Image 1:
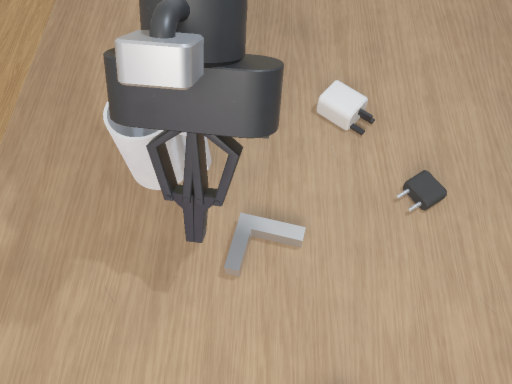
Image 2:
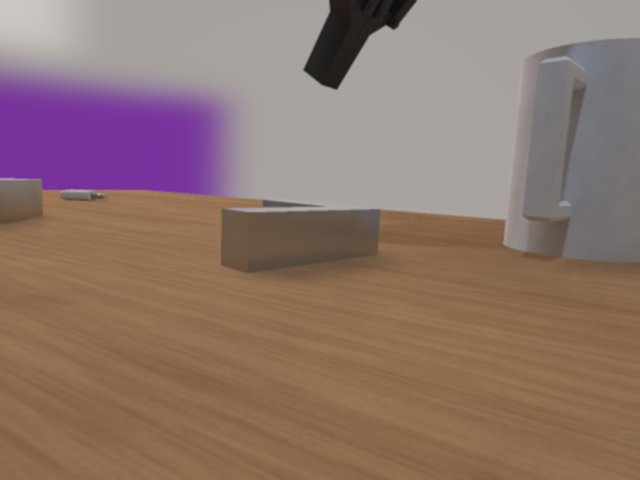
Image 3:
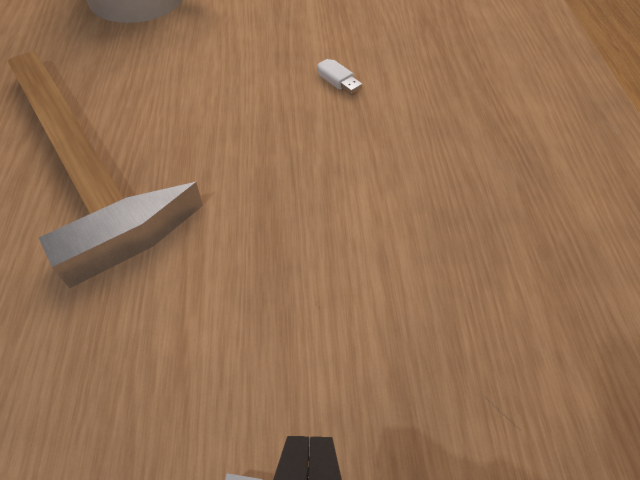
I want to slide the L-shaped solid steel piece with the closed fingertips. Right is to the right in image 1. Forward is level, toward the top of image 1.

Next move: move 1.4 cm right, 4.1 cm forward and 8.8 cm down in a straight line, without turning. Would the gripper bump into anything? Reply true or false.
true
